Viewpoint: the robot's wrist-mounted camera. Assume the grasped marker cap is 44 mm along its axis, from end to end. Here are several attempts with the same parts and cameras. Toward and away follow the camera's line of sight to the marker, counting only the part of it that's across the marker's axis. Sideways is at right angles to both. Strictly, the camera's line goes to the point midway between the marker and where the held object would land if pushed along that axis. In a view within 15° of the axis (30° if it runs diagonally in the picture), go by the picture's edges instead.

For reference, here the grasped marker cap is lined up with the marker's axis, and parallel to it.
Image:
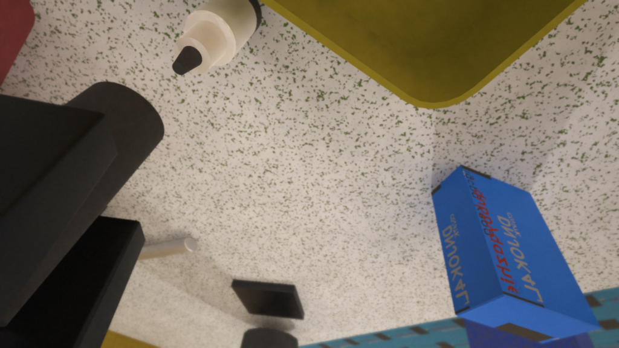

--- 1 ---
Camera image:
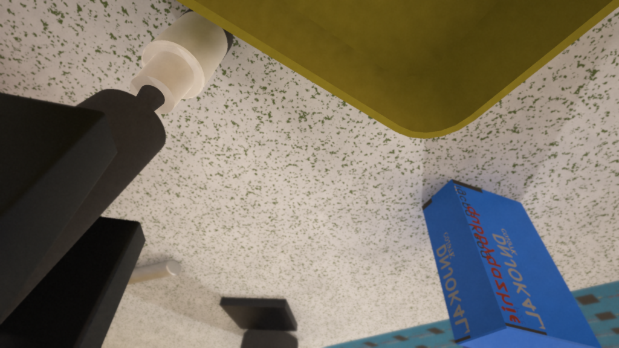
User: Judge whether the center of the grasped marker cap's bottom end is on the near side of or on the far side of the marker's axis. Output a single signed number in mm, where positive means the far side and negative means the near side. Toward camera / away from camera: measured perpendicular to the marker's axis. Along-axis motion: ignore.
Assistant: -1.6
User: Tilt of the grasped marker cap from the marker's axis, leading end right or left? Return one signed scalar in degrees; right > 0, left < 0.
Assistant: 6
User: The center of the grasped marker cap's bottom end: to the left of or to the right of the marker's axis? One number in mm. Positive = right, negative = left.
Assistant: 0.3
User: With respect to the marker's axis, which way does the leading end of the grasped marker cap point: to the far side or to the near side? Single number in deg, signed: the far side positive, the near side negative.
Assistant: 0
